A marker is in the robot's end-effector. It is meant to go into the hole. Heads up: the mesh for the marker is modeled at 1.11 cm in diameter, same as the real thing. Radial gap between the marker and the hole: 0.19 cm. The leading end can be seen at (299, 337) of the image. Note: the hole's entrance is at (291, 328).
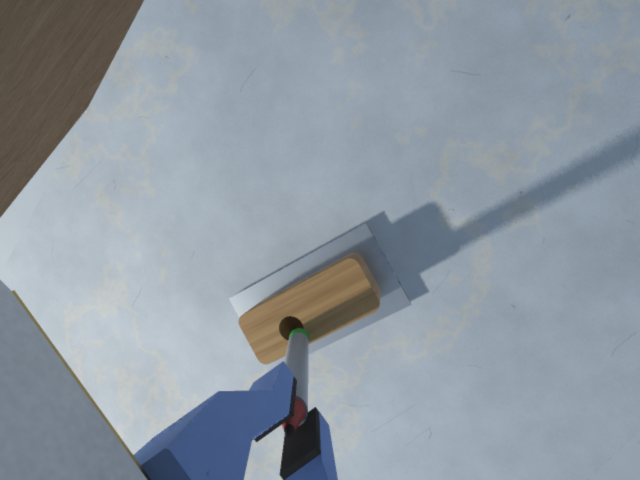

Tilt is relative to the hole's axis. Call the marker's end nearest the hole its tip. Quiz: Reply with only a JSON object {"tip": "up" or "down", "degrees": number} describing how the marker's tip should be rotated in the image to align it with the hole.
{"tip": "up", "degrees": 5}
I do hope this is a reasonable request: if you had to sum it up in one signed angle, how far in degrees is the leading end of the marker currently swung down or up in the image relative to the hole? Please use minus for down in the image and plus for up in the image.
-5°
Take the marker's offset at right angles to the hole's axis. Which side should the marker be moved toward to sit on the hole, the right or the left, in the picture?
left
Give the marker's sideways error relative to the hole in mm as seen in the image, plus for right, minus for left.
+5 mm
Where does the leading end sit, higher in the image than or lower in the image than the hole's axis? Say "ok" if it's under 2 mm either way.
lower
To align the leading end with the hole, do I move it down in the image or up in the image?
up
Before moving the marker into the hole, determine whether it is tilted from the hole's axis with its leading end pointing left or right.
left
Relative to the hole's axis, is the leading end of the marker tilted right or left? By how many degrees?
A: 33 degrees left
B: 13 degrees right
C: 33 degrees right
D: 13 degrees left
D
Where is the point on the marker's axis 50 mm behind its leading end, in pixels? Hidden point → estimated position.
(295, 369)
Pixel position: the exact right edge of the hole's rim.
(303, 329)
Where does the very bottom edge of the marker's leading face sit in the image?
(299, 345)
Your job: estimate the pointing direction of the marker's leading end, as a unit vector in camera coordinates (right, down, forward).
[-0.02, 0.00, 1.00]
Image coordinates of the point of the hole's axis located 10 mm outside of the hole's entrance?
(286, 334)
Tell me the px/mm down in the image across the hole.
1.7
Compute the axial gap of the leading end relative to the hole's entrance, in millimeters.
1 mm
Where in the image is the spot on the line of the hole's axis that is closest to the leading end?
(290, 329)
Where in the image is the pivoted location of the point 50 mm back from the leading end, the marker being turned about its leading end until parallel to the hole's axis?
(270, 377)
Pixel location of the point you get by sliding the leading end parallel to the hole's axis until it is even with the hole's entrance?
(299, 336)
